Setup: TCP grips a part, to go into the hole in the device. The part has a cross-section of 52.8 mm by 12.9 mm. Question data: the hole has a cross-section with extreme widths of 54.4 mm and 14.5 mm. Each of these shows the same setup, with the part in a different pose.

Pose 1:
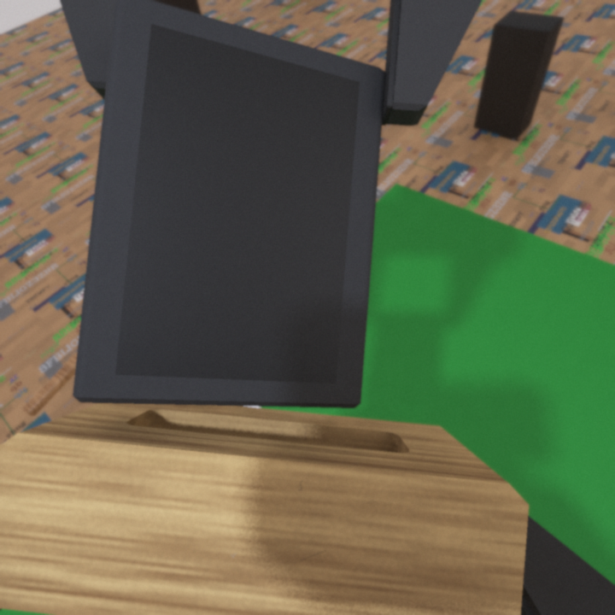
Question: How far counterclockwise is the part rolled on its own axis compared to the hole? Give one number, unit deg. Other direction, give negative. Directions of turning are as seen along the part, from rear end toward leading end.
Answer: 18

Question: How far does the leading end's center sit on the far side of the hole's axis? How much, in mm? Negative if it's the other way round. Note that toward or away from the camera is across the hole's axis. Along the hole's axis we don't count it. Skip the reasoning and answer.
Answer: -1.4

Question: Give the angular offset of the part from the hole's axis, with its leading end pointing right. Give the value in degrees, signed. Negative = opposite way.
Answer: 1

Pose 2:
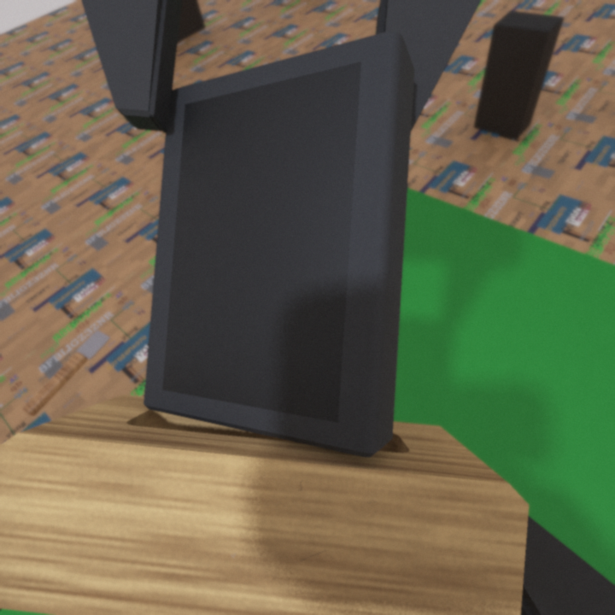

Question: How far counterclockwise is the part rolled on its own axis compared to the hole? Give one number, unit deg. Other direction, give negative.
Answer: -26

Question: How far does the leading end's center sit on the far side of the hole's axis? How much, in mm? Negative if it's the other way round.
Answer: -0.4

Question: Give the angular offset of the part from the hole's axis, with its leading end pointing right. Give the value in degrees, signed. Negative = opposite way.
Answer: 2

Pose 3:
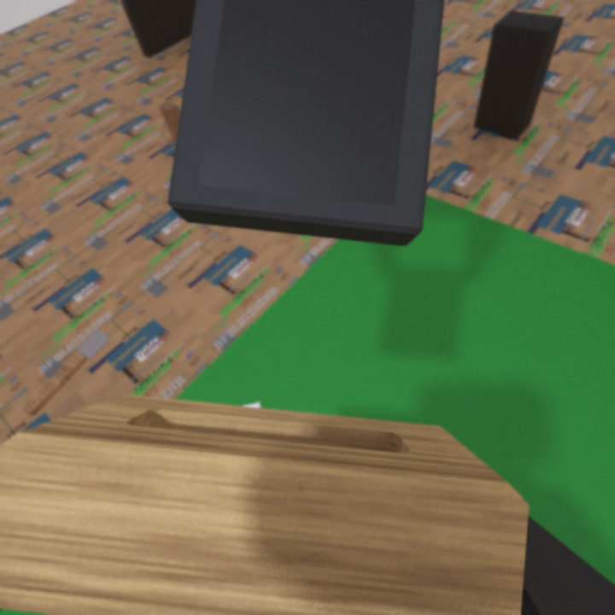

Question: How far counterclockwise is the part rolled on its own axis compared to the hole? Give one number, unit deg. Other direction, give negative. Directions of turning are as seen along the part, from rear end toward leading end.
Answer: 0

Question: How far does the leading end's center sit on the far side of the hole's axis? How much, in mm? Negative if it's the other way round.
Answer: 4.0

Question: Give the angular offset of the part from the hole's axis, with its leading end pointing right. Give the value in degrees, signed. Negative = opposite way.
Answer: -1

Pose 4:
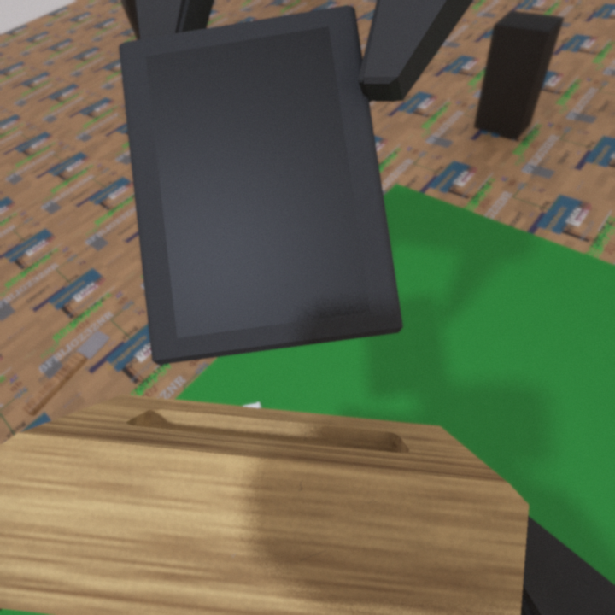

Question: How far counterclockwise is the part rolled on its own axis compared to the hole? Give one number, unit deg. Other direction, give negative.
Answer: -2

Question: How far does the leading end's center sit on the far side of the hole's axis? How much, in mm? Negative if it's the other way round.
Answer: 5.8

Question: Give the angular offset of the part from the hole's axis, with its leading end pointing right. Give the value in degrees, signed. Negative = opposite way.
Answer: 13

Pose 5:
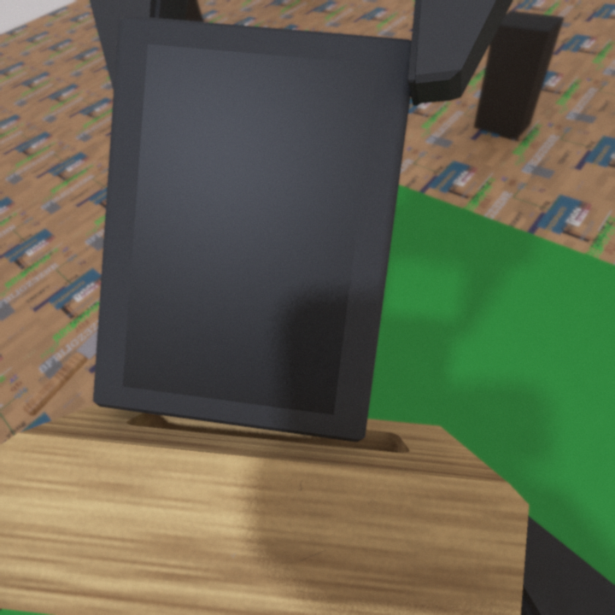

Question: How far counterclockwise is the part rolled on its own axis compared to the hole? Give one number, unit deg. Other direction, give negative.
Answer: -2

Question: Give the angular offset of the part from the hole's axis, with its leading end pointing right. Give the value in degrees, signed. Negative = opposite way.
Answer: 0

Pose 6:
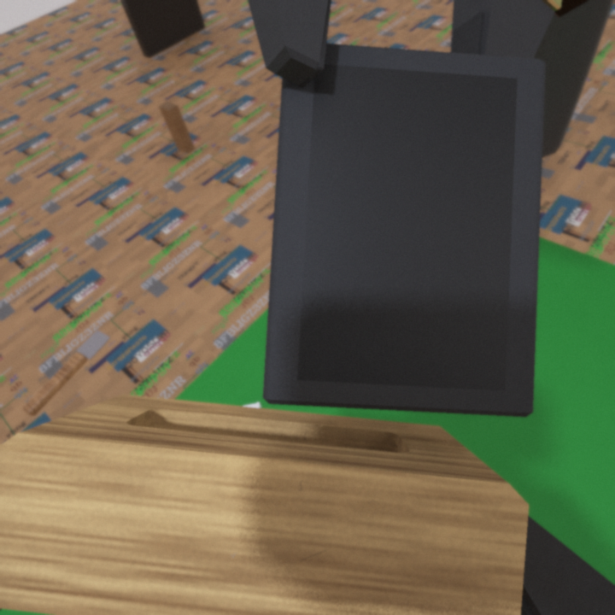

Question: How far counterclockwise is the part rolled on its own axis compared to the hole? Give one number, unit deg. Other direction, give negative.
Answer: 3

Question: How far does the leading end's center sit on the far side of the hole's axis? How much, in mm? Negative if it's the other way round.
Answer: 2.8

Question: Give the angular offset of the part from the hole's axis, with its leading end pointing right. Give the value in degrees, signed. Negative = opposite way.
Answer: 2

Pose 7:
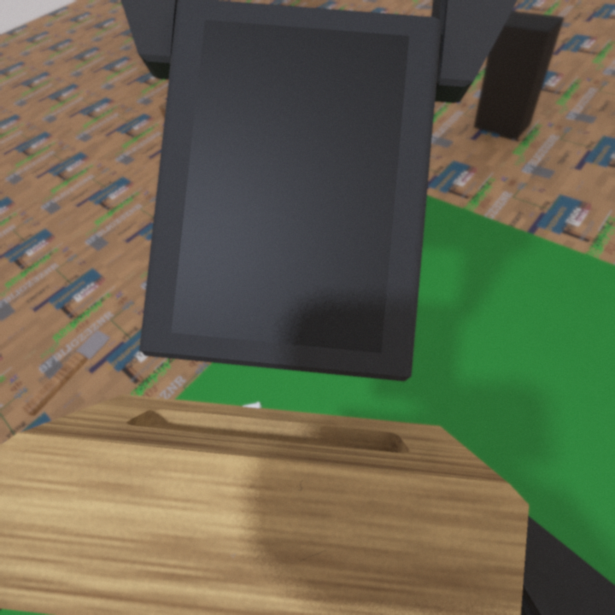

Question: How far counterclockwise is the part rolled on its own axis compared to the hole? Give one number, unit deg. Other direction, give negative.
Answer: 0

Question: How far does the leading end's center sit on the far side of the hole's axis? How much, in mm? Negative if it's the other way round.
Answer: 0.0

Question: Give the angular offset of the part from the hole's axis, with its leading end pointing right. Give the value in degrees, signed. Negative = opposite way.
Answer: 0

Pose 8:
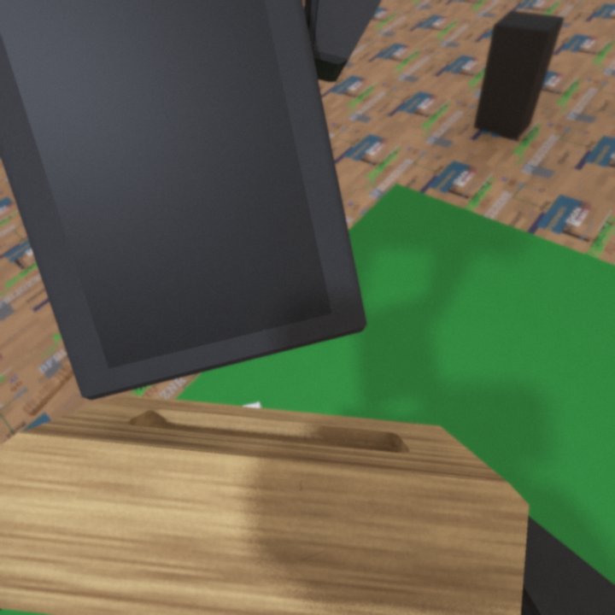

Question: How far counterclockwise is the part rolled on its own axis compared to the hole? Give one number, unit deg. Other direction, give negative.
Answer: 8

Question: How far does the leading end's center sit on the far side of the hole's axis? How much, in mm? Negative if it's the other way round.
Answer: -3.1

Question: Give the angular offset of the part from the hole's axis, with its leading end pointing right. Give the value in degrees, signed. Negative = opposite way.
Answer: 19
